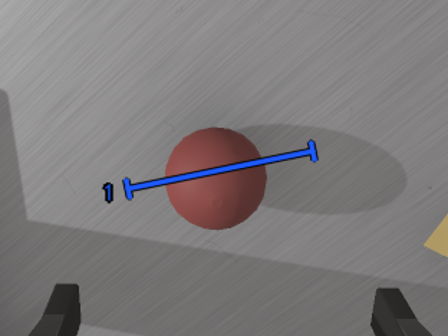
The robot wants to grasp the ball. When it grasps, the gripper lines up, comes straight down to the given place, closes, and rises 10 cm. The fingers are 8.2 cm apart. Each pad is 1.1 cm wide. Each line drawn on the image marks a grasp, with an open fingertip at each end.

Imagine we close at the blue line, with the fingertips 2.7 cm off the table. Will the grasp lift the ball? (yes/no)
yes
